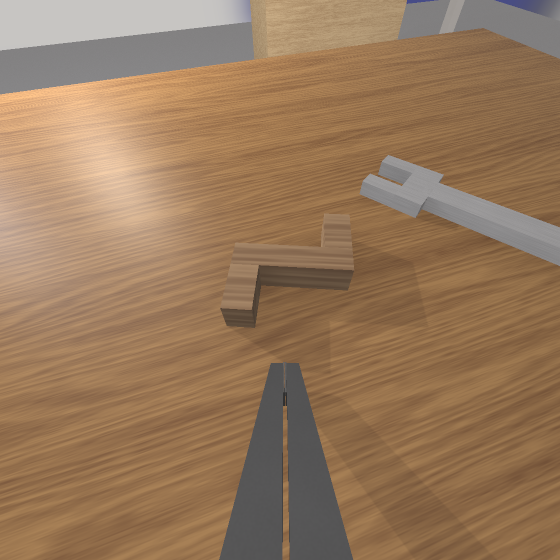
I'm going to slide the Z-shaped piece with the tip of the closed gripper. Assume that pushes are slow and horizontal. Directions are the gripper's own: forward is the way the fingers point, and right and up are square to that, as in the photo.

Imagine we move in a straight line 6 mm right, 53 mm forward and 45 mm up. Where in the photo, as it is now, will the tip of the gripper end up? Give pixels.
(292, 258)

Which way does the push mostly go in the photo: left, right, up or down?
up

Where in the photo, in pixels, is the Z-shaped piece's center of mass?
(292, 266)

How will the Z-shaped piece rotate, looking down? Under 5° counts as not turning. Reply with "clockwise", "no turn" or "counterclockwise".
no turn

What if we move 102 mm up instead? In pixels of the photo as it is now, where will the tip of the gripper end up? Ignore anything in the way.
(283, 143)
